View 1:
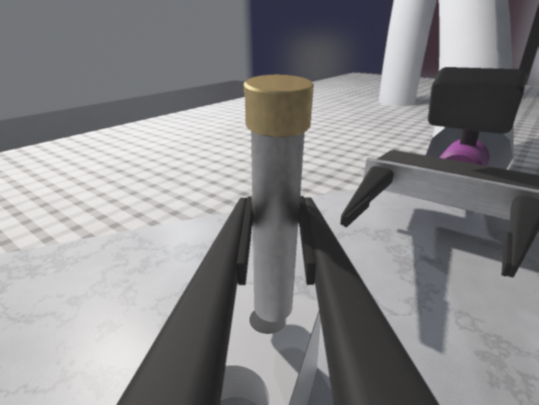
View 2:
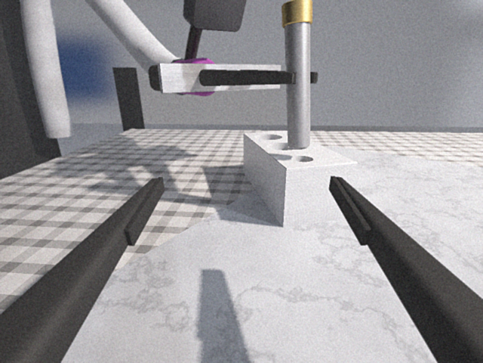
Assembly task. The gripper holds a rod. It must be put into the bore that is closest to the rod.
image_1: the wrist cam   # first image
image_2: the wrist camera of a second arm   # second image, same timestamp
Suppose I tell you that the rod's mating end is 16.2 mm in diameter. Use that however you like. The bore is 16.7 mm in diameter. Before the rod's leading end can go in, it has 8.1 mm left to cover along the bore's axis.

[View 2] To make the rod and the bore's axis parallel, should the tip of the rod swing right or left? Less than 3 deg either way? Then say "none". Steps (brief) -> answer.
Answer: Tip at (298, 148)
50 mm back along its center line: (297, 76)
If it were straight, that would be at (304, 75)
The difference has a component of 6.4 px left
At about 1.5 px/mm, that's 6.4 / 1.5 = 4.3 mm
Its tail end leans asin(4.3 / 50) = 5° that way, so its tip points right
Answer: Left

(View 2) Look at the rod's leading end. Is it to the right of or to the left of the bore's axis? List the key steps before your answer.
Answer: Tip at (298, 148), bore at (302, 158)
Gap along the axis ≈ 8.1 mm
Pushed straight in, it lands at (297, 158)
Its miss has a component of 4.4 px left
Scale that way ≈ 1.36 px/mm
Offset = 4.4 / 1.36 = 3.2 mm
Answer: Left

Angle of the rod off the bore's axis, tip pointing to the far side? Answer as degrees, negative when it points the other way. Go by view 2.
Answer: -3

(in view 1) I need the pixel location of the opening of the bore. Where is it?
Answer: (268, 318)

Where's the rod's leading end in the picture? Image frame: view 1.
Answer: (273, 309)

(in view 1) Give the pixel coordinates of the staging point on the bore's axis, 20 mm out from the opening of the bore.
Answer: (267, 283)

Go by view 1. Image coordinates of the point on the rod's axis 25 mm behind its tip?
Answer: (274, 265)

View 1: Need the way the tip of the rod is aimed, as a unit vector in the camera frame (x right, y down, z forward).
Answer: [-0.01, 0.84, 0.54]

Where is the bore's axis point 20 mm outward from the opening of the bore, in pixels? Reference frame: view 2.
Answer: (304, 132)

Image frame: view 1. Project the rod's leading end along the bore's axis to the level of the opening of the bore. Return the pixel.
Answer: (273, 322)
